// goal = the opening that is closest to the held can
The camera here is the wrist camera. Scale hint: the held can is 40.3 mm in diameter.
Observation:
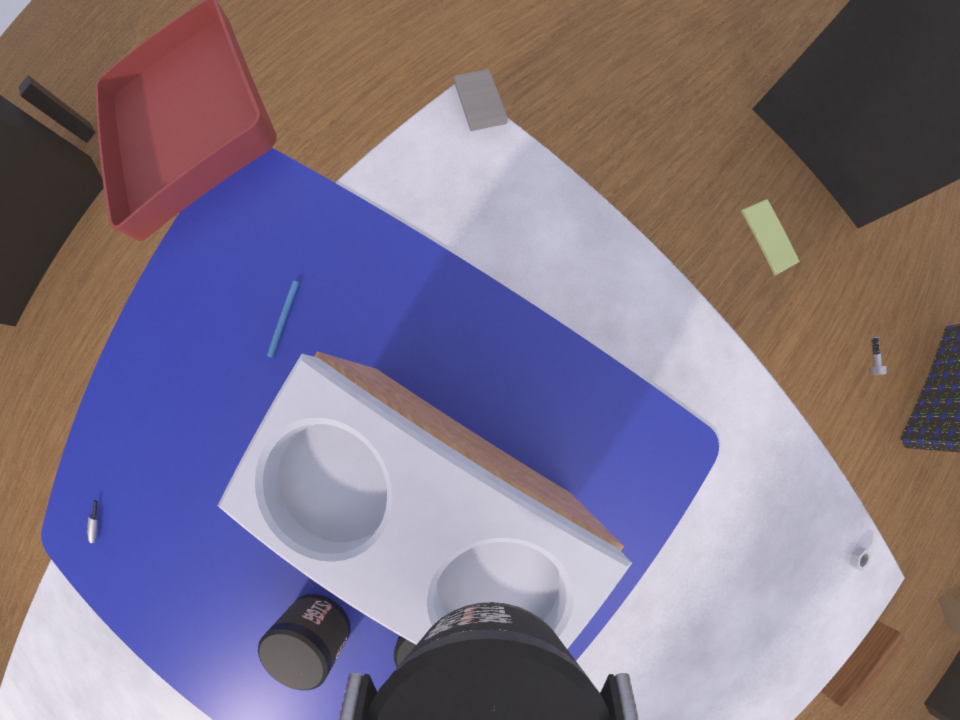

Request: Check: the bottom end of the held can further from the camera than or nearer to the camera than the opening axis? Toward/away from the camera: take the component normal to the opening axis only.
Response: further
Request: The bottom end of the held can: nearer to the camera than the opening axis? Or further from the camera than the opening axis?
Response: further
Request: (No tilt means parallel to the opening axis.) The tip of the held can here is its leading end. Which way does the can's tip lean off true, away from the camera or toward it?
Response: Away
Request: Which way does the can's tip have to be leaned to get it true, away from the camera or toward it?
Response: Toward
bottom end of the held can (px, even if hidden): [490, 671]
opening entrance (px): [500, 605]
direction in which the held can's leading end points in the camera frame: [0.03, 0.40, 0.91]
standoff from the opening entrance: 28.7 mm
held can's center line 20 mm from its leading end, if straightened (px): [492, 717]
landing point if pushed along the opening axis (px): [488, 622]
